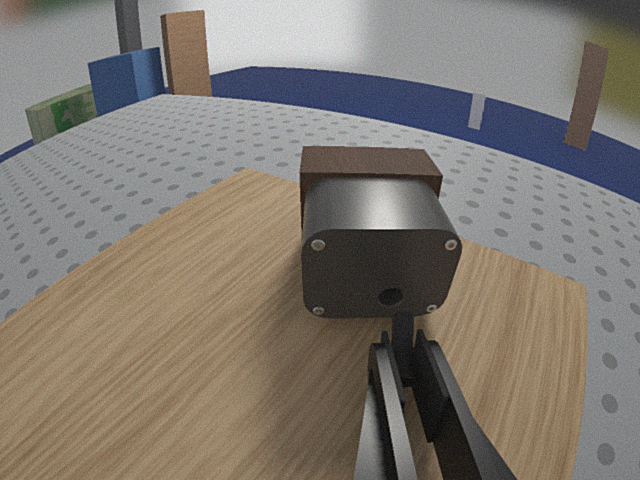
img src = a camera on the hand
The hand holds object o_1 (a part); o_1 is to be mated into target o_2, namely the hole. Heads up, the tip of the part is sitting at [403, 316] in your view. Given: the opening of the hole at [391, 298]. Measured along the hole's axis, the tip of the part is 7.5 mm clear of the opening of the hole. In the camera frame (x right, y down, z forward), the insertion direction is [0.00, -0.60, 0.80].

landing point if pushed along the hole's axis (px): [400, 301]
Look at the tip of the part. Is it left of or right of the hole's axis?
right
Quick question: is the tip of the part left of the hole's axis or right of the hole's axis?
right
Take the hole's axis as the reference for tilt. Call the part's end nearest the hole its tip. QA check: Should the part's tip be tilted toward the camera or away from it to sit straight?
The tip should be tilted 7° away from the camera.
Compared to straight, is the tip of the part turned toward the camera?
Yes
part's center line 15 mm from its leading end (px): [401, 354]
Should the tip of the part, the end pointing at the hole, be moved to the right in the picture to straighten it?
No
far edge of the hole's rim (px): [392, 306]
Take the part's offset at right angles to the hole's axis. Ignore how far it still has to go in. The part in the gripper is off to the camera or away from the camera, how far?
Away from the camera, 2.8 mm.
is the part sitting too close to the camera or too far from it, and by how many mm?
too far from the camera, 2.8 mm
